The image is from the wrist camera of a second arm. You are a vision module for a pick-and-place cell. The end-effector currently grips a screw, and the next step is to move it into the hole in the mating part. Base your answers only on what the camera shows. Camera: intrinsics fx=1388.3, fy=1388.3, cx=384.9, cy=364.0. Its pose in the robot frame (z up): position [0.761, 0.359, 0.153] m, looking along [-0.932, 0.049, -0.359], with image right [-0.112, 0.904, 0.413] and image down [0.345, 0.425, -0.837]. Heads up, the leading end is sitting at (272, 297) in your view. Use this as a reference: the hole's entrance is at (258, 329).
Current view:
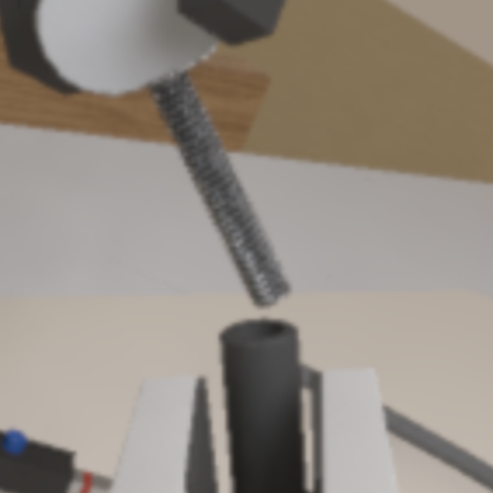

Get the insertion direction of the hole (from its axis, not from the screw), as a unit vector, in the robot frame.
[0.00, 0.45, -0.90]
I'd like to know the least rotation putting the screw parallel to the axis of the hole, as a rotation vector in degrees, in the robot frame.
[-19, -8, -4]
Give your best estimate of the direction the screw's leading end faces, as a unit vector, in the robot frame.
[-0.16, 0.71, -0.69]
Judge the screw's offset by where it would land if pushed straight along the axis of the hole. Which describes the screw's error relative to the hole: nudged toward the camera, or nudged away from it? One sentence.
It's nudged away from the camera.
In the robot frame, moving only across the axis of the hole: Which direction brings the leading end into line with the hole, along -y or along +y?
-y
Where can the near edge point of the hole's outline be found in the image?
(259, 338)
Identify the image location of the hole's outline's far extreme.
(258, 321)
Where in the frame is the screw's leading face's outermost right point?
(292, 289)
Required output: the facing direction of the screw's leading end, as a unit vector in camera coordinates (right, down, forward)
[0.37, 0.82, 0.43]
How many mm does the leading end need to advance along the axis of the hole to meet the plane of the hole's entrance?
2.7 mm
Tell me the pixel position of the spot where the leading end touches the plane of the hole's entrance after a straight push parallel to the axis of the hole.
(274, 319)
